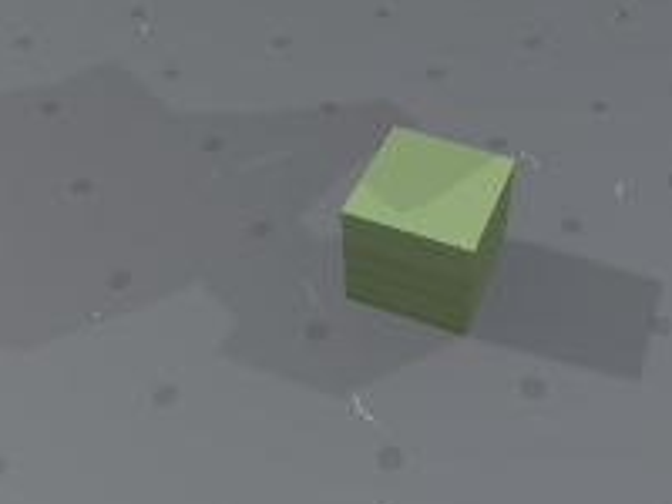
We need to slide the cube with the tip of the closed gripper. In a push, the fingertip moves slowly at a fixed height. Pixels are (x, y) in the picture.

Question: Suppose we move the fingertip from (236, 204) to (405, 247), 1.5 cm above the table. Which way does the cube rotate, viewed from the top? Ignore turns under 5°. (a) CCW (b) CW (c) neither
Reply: a
